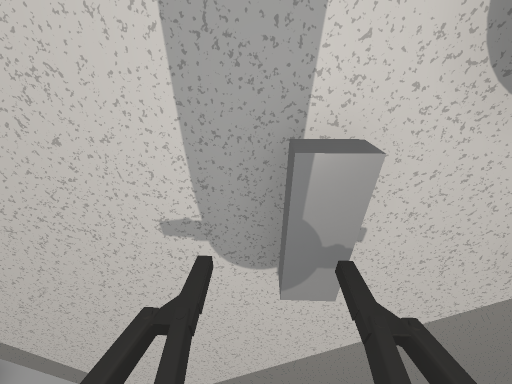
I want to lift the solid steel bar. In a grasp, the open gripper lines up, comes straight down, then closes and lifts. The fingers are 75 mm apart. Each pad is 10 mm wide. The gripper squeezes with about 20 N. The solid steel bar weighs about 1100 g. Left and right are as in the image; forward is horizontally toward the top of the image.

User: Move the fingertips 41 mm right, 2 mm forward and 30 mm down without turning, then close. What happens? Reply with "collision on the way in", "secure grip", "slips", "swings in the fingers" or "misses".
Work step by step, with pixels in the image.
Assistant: Open fingertips: (276, 227) and (380, 231)
Their height above the table: 7 mm
Way in: clear.
The fingers overlap it by 17 mm from their tips.
Width at the pads: 43 mm
Once gripped, the pads press on it head-on.
Weight: about 1100 g
Center of mass: (315, 232), 1 mm horizontally from the middle of where it's gripped
The pads can hold that.
Answer: secure grip
